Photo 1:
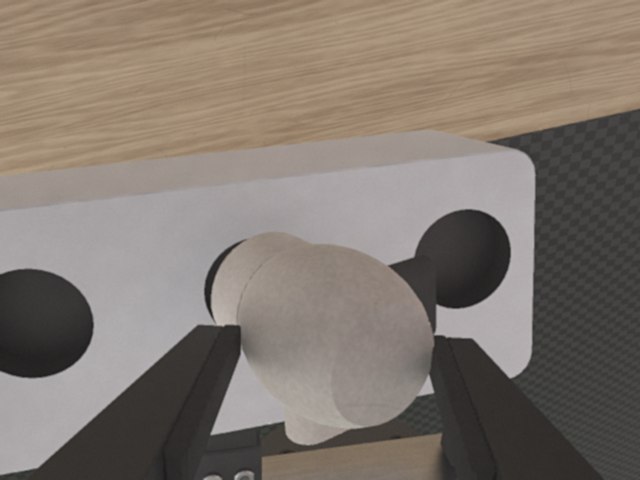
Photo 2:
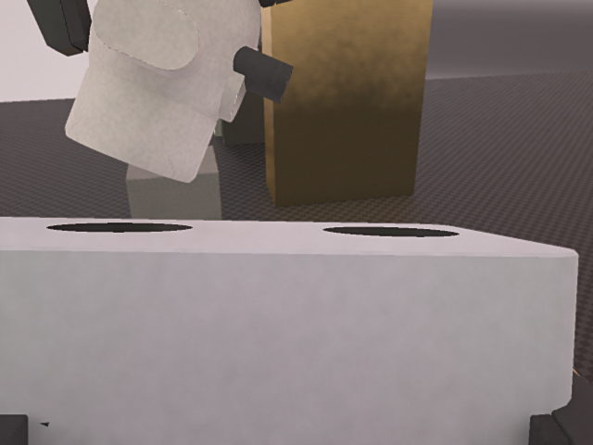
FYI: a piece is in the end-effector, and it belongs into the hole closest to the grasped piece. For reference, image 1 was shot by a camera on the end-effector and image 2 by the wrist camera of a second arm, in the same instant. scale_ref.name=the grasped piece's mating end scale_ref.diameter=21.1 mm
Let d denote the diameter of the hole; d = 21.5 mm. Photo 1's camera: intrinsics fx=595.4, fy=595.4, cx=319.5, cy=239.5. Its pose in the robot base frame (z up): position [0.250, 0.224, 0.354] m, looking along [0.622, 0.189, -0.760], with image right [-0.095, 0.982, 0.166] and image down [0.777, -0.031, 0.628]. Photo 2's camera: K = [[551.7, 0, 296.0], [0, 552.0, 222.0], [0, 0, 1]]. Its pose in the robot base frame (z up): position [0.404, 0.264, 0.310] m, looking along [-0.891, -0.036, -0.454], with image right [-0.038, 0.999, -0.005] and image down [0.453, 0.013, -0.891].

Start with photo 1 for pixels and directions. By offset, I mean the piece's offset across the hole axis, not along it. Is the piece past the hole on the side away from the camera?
No
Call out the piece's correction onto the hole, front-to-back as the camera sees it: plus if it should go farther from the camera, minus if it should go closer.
+4.0 mm
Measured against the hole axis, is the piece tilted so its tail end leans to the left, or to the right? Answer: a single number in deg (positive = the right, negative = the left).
+20
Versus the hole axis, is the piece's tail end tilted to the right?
yes
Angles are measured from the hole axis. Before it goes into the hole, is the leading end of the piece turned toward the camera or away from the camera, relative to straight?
toward
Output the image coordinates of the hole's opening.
[260, 290]
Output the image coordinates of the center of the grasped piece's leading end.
[265, 289]
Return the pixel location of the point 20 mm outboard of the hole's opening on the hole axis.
[273, 333]
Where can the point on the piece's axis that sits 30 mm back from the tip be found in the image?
[370, 356]
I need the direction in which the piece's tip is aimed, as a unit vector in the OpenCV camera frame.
[-0.54, -0.23, 0.81]
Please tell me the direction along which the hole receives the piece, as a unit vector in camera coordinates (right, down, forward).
[-0.20, -0.26, 0.94]
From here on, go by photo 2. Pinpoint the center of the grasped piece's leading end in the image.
[130, 159]
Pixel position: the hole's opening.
[122, 226]
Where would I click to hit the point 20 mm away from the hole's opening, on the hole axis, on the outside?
[122, 95]
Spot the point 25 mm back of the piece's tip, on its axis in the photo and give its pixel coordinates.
[187, 11]
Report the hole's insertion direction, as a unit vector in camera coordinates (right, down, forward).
[-0.02, 1.00, 0.06]
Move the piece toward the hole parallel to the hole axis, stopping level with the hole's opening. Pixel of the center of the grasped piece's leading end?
[130, 225]
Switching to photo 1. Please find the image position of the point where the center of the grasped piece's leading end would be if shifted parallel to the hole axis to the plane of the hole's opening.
[259, 270]
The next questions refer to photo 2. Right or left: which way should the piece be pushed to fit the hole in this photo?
It should be pushed to the left.
